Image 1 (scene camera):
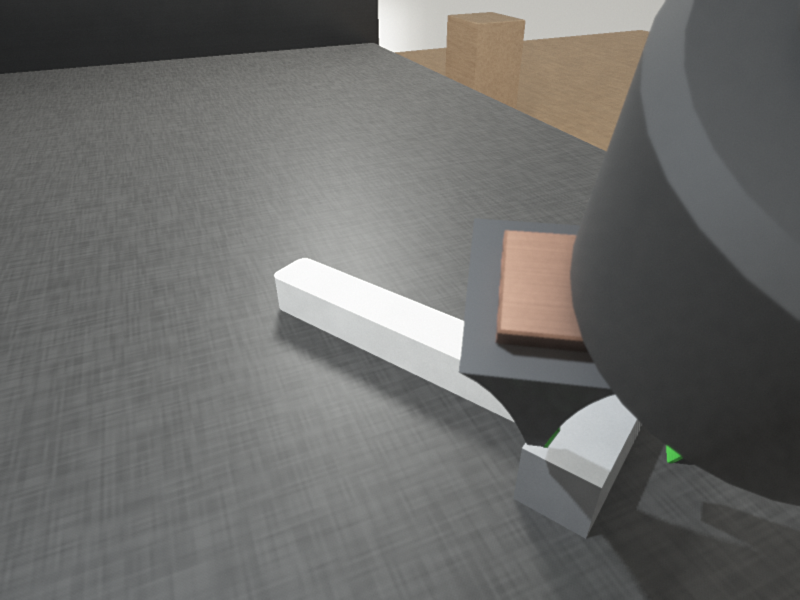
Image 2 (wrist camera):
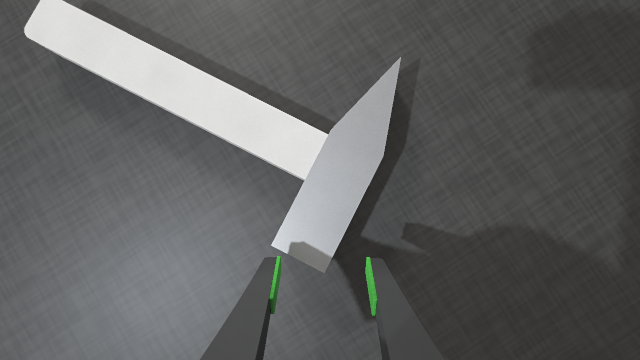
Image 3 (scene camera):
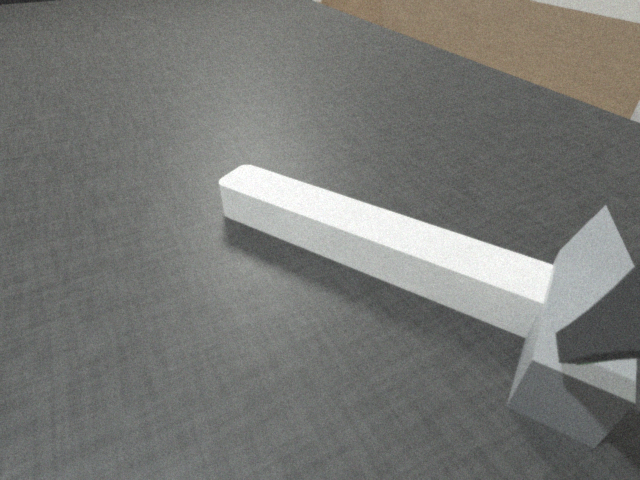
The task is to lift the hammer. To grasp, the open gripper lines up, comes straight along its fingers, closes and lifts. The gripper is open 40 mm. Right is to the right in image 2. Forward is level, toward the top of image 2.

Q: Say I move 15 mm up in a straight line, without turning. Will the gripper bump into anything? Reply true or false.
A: false
